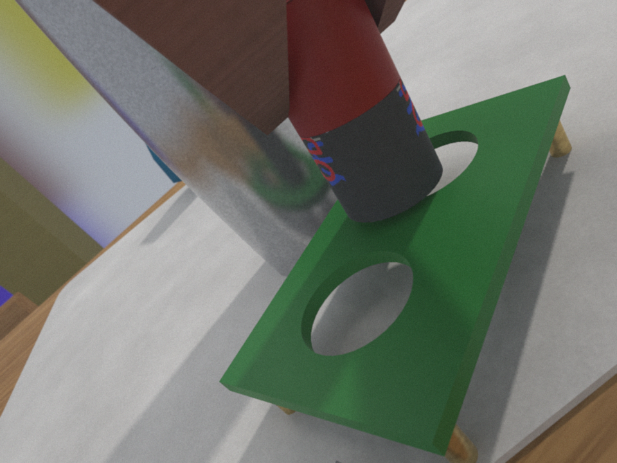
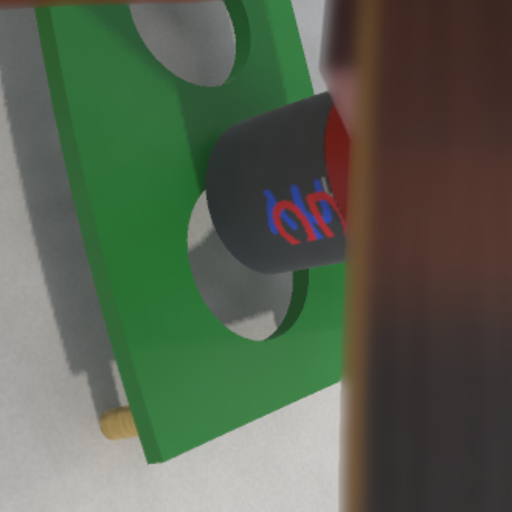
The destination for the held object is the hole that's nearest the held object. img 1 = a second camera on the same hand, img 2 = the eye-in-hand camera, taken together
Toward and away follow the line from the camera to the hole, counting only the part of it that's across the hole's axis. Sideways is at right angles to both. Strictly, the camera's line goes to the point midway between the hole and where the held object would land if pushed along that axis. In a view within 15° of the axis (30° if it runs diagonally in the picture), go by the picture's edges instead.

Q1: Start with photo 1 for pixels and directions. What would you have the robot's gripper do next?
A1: Swing the held object's rear end 6° left, pivoting on its tip. Shift the held object 10 mm right and 4 mm to the far side. Then guide it straight in.
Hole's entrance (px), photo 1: (426, 165)
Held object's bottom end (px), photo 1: (393, 189)
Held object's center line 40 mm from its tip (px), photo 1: (313, 41)
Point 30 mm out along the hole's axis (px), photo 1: (362, 65)
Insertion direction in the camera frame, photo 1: [0.58, 0.69, 0.43]
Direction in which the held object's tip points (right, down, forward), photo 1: [0.50, 0.76, 0.42]
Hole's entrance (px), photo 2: (252, 257)
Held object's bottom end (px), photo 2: (264, 196)
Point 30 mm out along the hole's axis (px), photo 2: (407, 208)
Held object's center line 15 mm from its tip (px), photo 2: (334, 178)
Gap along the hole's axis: 1 mm
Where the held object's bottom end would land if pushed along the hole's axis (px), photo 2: (259, 198)
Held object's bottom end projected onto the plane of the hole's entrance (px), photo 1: (395, 193)
